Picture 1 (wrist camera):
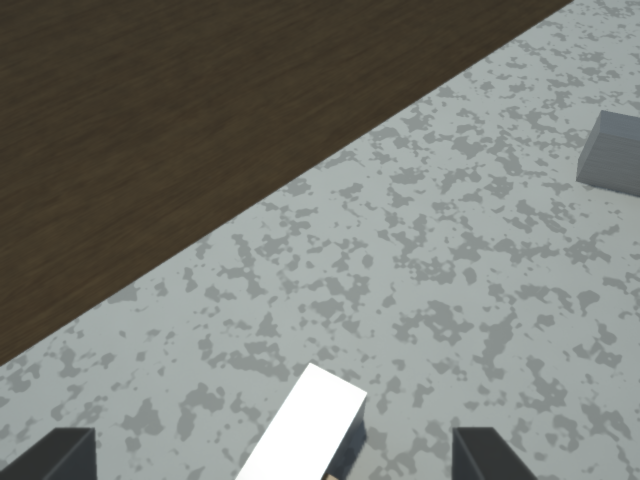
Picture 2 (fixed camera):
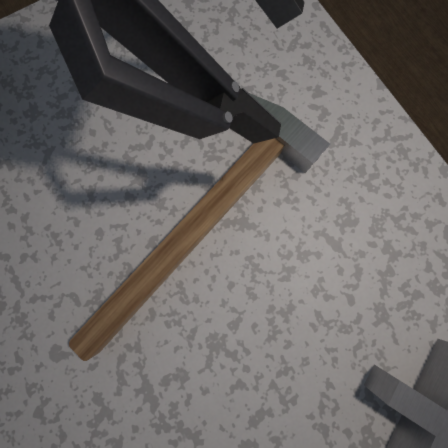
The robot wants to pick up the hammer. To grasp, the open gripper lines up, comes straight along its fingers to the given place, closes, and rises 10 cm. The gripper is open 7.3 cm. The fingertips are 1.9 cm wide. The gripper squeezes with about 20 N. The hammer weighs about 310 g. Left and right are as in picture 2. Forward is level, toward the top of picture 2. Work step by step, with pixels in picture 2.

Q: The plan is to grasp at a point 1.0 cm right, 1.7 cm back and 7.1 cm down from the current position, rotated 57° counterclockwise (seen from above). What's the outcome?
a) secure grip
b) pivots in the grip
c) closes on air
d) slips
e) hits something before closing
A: Open fingertips: (244, 122) and (307, 179)
Their height above the table: 1.1 cm
Way in: clear.
The fingers overlap it by 1.7 cm from their tips.
Width at the pads: 2.0 cm
Once gripped, the pads press on it head-on.
Weight: about 310 g
Center of mass: (271, 148)
The pads can hold that.
Answer: a
